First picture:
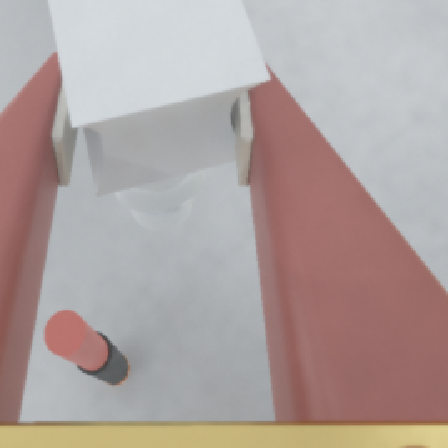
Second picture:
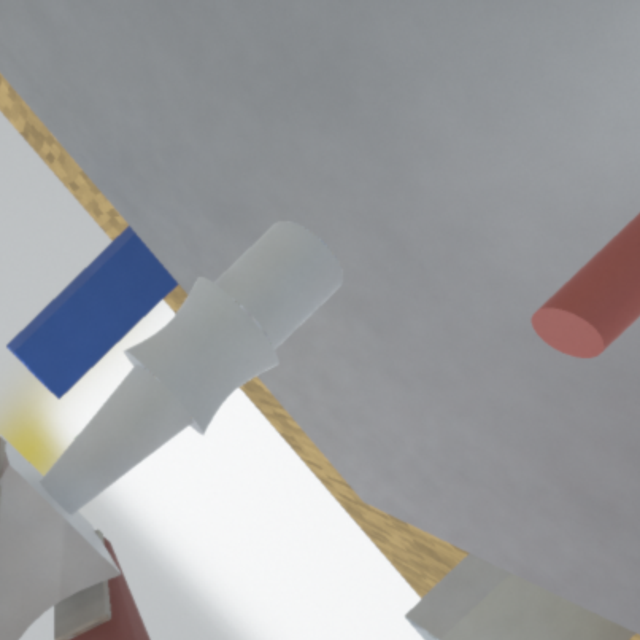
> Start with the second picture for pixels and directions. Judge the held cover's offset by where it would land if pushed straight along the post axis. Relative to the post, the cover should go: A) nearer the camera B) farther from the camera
A
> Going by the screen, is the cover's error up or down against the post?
The error is up on the screen.
